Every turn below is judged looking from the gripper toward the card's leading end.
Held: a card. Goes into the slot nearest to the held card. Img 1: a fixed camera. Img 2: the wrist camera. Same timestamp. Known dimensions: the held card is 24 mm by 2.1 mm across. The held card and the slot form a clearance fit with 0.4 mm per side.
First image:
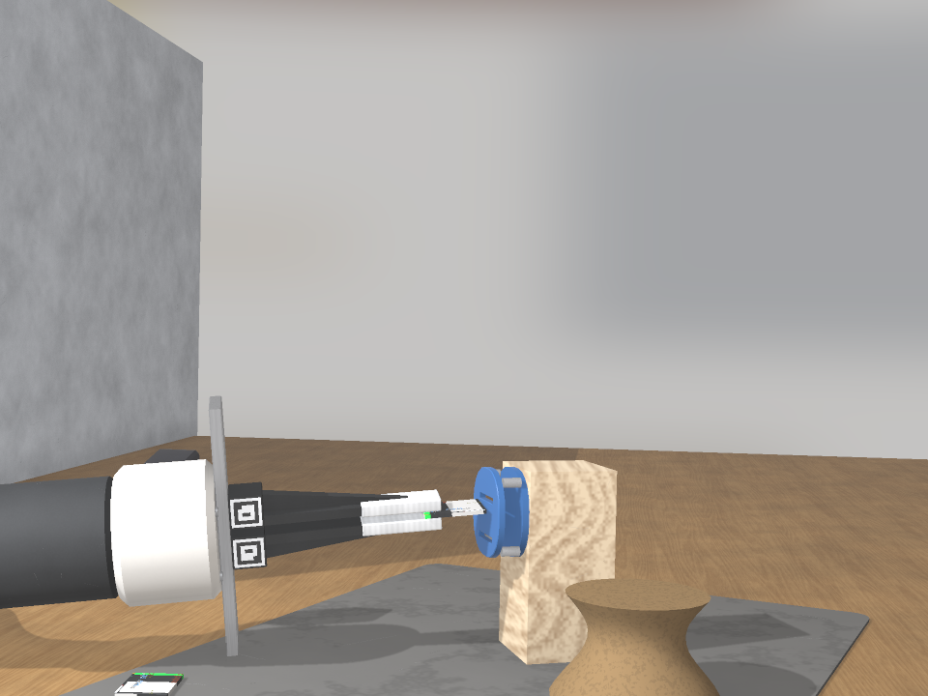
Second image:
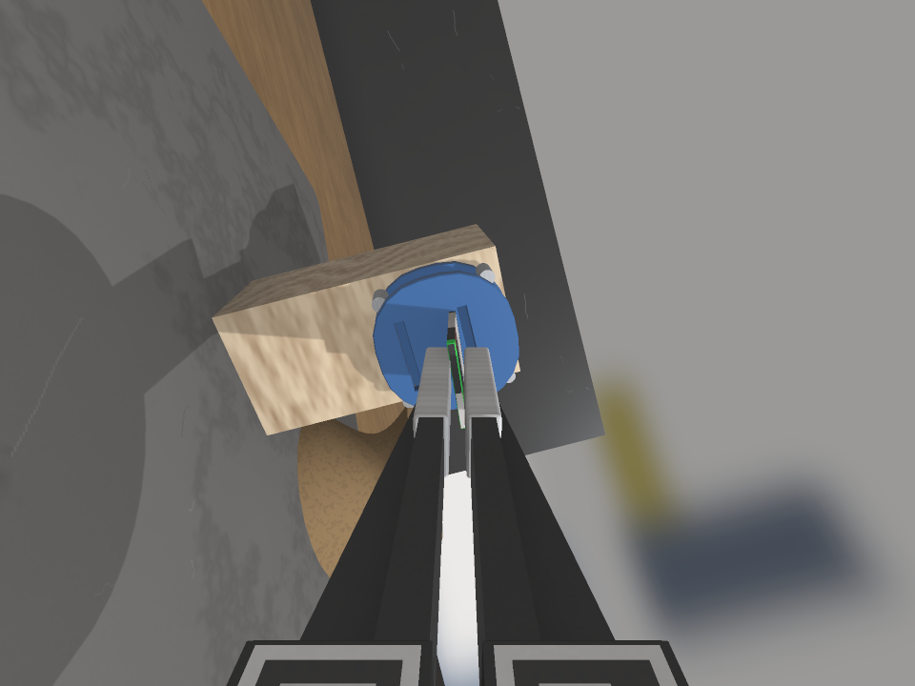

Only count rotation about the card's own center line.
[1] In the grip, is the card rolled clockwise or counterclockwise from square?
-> counterclockwise

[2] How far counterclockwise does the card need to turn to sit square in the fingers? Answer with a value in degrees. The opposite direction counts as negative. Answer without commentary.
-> -8
